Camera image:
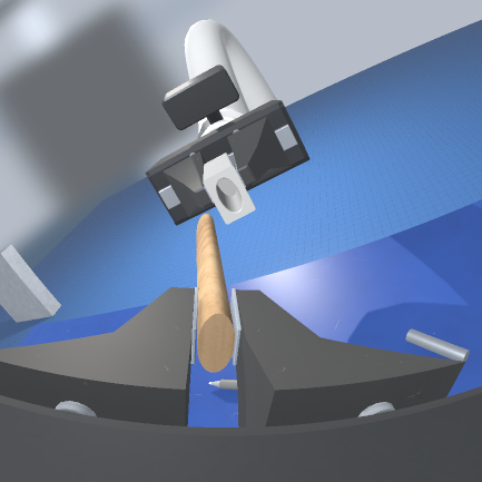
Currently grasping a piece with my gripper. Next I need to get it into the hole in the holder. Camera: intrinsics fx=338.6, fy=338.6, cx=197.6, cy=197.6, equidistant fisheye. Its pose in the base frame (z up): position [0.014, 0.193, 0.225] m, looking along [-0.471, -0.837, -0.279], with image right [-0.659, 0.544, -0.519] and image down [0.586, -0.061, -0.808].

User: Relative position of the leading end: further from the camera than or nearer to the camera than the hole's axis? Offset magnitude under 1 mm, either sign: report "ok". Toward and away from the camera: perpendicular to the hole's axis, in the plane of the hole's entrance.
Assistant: further
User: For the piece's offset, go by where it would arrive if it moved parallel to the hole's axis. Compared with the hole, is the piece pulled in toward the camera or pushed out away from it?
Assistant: Pushed out
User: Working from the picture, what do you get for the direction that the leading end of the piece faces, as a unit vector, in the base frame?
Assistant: [-0.58, -0.81, -0.10]
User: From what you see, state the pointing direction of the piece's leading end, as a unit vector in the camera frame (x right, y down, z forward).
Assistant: [-0.01, -0.20, 0.98]
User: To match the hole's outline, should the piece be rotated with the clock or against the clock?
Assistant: against
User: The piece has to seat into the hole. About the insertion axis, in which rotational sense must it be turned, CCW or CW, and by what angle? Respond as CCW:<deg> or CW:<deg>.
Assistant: CCW:32
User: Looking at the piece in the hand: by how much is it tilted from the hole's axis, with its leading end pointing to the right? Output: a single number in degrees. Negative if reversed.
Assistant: -2
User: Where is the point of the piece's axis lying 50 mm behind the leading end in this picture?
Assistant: (210, 277)
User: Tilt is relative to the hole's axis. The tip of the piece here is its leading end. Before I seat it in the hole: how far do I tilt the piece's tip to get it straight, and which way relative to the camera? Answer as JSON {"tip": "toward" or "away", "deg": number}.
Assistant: {"tip": "toward", "deg": 3}
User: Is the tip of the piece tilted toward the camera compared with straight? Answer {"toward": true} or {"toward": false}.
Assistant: {"toward": false}
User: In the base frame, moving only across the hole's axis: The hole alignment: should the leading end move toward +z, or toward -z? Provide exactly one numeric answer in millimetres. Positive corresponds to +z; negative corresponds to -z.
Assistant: 5
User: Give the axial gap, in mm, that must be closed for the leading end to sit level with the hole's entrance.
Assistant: Unclear from nearly end-on: probably 11 to 29 mm. A look from the side would settle it.
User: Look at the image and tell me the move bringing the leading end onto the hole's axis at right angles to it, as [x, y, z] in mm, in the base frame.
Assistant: [-13.4, 10.1, 5.0]
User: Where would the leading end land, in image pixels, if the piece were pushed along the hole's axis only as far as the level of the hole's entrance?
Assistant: (205, 220)
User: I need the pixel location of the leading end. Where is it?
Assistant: (205, 231)
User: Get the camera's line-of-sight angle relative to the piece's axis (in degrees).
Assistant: 17 degrees
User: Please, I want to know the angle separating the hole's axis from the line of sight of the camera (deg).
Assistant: 15 degrees
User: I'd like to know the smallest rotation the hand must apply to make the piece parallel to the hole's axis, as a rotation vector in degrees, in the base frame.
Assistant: [-1, 1, -3]
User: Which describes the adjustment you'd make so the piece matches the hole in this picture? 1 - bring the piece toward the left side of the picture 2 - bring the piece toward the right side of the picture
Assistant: 2
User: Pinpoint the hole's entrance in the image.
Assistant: (229, 195)
